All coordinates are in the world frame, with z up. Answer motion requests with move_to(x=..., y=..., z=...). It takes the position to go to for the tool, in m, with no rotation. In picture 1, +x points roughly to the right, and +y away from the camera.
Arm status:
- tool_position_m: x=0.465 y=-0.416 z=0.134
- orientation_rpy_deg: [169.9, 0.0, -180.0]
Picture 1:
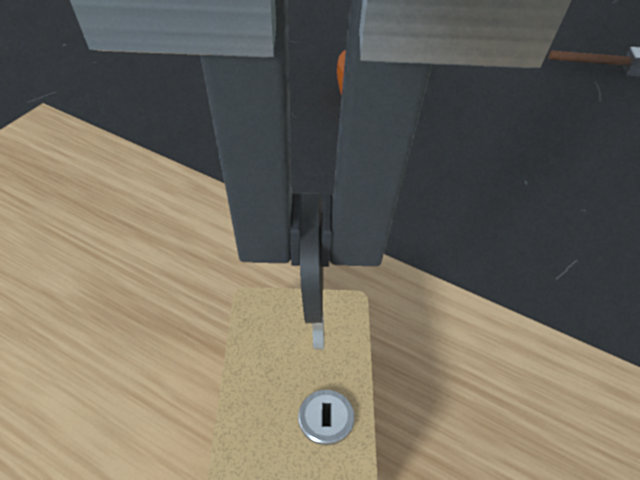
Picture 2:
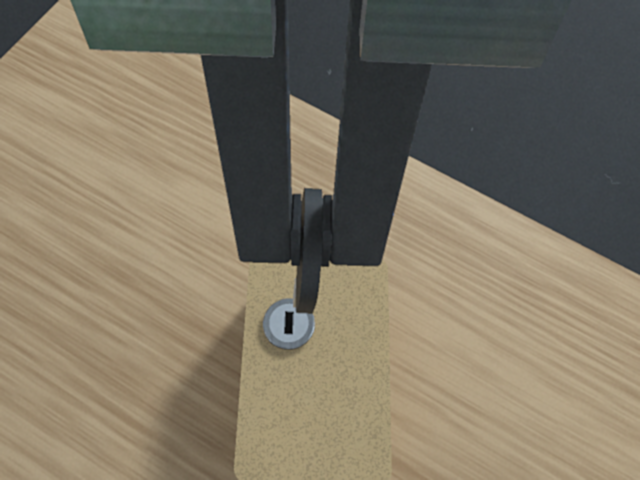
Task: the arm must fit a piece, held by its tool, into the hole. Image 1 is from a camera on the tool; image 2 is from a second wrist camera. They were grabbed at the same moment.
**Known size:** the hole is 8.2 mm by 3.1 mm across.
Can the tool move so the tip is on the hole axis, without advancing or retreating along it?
move_to(x=0.469, y=-0.418, z=0.134)
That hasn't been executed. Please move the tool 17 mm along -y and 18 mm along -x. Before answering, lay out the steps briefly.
Now at x=0.465 y=-0.416 z=0.134
Move by x=-0.018 y=-0.017 z=0.000
x: 0.465 - 0.018 = 0.447
y: -0.416 - 0.017 = -0.433
z: 0.134 + 0.000 = 0.134
=> move_to(x=0.447, y=-0.433, z=0.134)
